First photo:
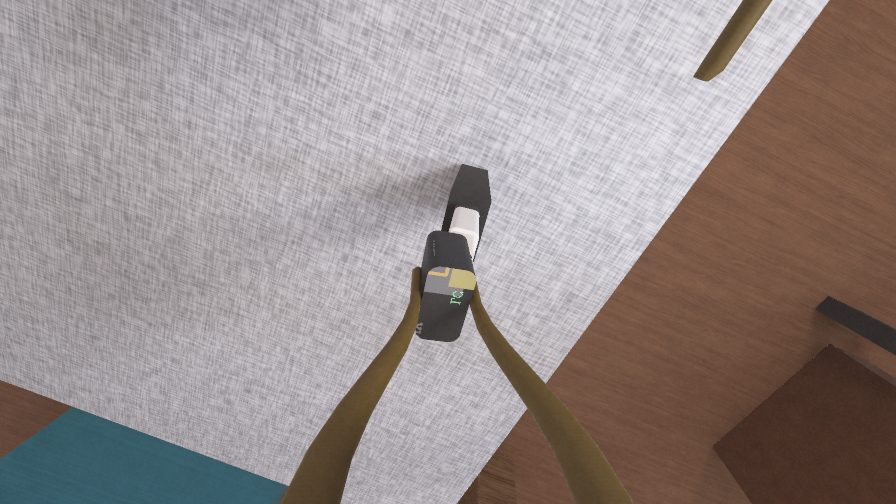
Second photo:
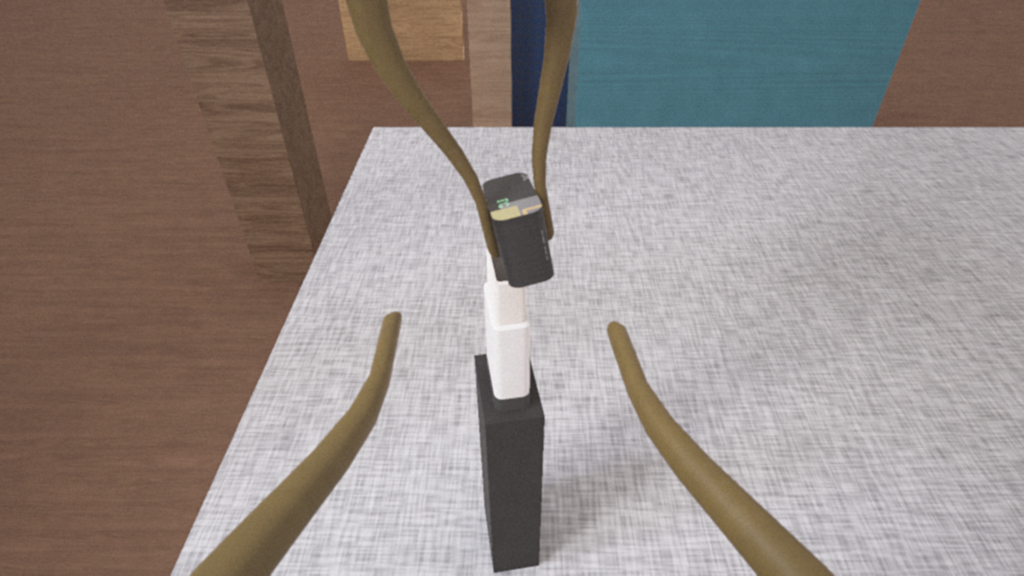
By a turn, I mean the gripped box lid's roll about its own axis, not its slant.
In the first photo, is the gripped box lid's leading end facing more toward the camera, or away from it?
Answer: away
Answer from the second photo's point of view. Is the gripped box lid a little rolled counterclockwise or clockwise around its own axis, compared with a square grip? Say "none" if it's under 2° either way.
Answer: clockwise
